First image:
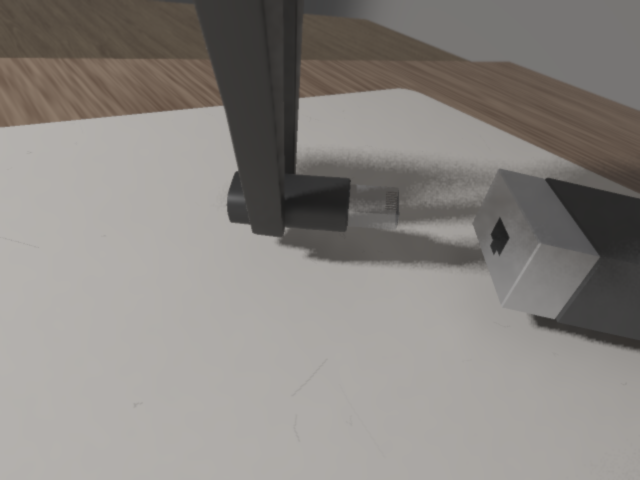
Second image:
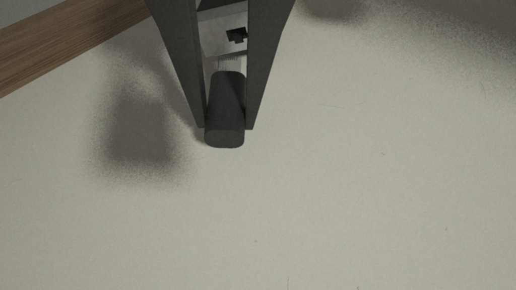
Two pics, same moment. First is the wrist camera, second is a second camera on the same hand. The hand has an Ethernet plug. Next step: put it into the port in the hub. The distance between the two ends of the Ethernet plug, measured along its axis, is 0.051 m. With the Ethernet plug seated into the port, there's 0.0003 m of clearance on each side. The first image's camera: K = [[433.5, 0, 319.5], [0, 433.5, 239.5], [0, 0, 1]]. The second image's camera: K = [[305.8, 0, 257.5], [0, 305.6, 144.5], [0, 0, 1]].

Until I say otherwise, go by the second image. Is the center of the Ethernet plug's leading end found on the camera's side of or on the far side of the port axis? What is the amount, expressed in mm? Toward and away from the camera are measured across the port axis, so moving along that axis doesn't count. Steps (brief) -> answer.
The second image: tip at (230, 60), port at (237, 34)
The first image: tip at (397, 208), port at (499, 235)
Let g be the gap along the axis, d the offset away from the second image's camera, and s the offset to the right in the second image
s ≈ -1.0 mm
In the second image it looks 13.2 mm out along the axis: 0.43 g + 0.9 d + 0.01 s = 13.2
In the first image it looks 30.0 mm out along the axis: 0.92 g + 0.33 d - 0.23 s = 30.0
Solving: g = 32.7 mm, d = -0.9 mm
=> camera's side, 0.9 mm
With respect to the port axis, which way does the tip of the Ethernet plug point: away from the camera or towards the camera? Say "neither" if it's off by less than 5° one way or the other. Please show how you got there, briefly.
If it were straight, the Ethernet plug would be seen about 30° from end-on
It's seen about 39° from end-on
Its rear end leans 39 - 30 = 9° away from the camera, so its tip points towards the camera
=> towards
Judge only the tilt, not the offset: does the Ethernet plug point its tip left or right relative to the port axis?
left
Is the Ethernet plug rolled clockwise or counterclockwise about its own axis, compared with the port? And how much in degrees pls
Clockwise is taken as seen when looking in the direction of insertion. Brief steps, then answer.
Across its tip, its midline runs from (219, 59) to (241, 60)
Matched to the port, that would run from (219, 62) to (241, 58)
So it's rolled about 16° clockwise
=> clockwise, 16°
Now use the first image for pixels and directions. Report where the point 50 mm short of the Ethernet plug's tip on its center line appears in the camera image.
(237, 196)
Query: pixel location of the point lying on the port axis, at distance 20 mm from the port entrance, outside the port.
(437, 221)
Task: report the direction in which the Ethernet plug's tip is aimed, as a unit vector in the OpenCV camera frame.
[0.99, 0.08, -0.07]
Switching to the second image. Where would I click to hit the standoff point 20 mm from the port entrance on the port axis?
(234, 50)
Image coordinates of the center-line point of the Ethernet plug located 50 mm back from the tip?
(224, 137)
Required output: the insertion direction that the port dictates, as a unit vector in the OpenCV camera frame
[0.03, -0.70, 0.71]
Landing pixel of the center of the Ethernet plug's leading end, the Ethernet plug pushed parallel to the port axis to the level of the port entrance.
(235, 32)
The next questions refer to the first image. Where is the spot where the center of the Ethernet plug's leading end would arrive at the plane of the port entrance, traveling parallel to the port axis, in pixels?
(501, 231)
